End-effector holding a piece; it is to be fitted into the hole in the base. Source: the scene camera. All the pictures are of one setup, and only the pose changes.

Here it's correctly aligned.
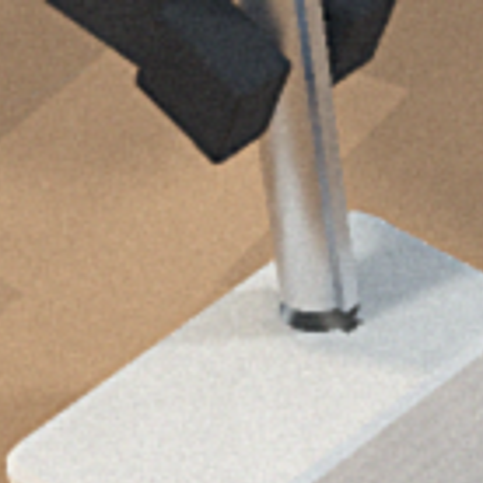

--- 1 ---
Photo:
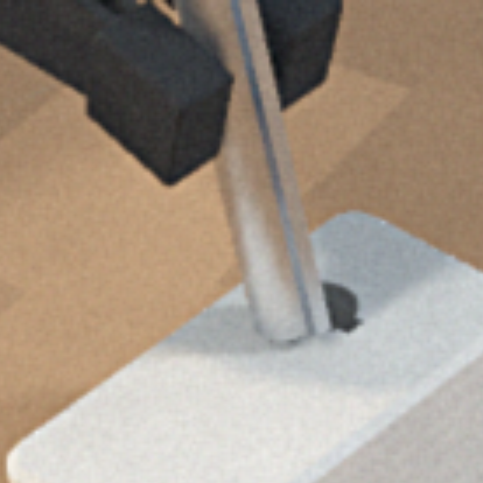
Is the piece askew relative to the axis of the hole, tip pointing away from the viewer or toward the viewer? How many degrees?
Toward, 5°
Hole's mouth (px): (319, 307)
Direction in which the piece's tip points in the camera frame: [0.10, 0.69, 0.71]
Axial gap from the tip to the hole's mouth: 0.7 mm
